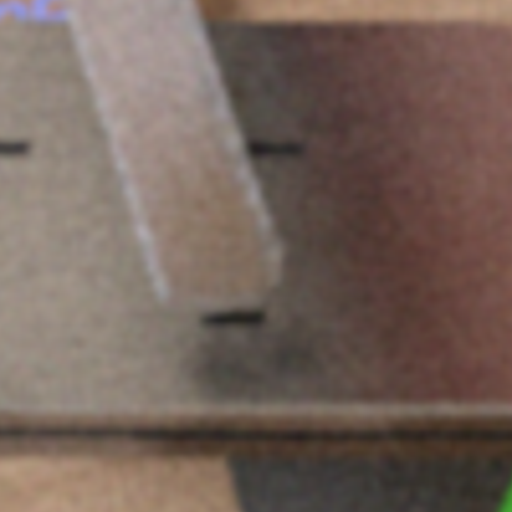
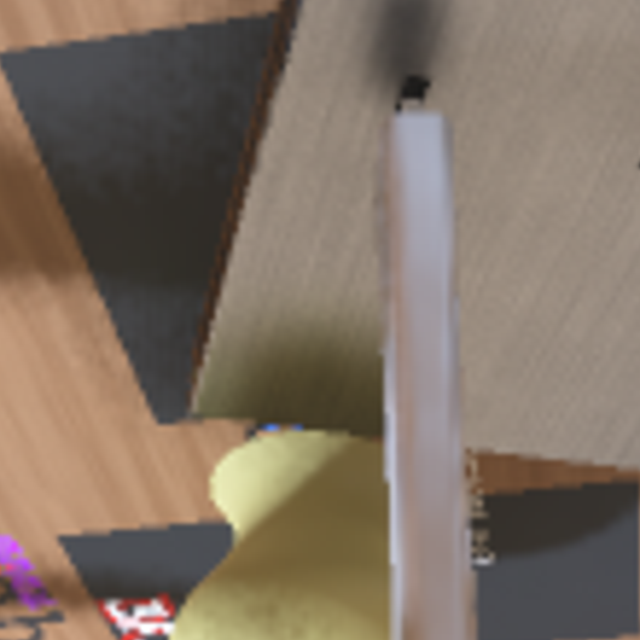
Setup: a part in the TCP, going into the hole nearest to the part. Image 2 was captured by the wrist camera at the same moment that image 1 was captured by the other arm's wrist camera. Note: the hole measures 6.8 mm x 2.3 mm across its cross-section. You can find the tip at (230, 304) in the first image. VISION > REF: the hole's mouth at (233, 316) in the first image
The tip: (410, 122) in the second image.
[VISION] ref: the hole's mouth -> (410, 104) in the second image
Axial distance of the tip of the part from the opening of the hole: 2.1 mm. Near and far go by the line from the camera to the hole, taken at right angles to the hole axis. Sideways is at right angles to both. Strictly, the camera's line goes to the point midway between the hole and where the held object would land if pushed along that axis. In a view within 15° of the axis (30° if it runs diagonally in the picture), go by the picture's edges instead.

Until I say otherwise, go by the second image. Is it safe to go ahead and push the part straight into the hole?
No. Turn the part 11° clockwise, as seen from its rear end. Then push it straight in.

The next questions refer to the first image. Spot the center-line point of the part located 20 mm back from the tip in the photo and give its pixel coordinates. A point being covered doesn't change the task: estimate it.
(188, 179)

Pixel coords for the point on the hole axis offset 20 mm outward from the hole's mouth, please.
(191, 193)

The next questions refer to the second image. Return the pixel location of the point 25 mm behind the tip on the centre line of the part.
(420, 343)

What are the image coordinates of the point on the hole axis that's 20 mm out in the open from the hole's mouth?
(417, 276)

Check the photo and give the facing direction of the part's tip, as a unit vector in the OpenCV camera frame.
[0.00, -0.89, 0.46]

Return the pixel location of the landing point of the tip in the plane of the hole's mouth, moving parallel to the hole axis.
(409, 105)

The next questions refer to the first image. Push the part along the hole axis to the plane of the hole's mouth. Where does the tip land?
(234, 316)
